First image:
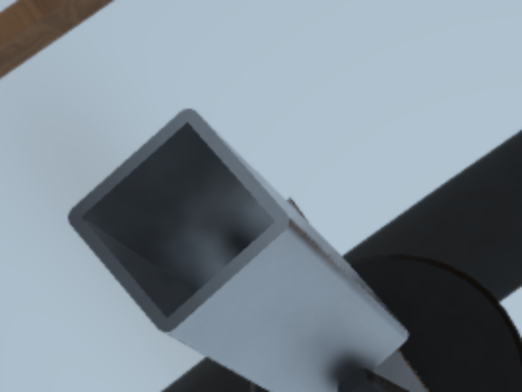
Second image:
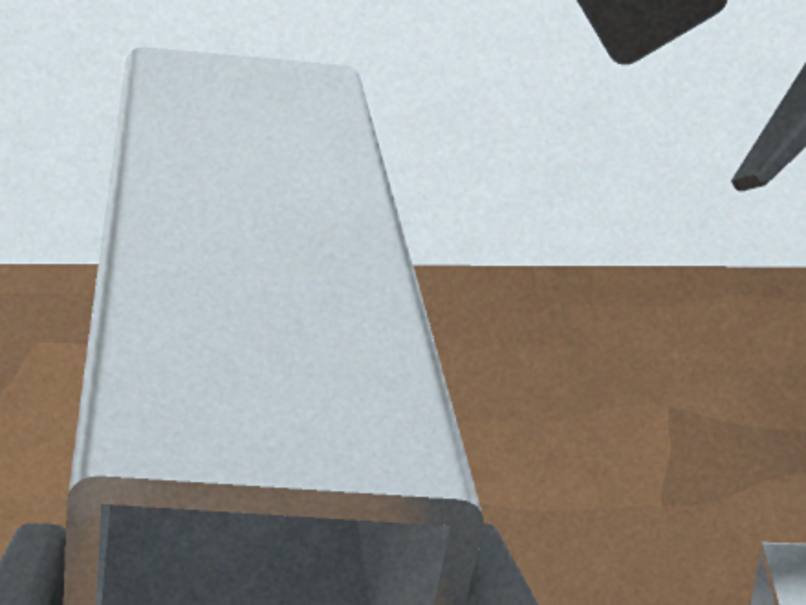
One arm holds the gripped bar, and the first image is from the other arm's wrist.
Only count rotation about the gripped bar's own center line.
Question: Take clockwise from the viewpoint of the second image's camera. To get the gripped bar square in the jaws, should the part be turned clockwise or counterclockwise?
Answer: Counterclockwise
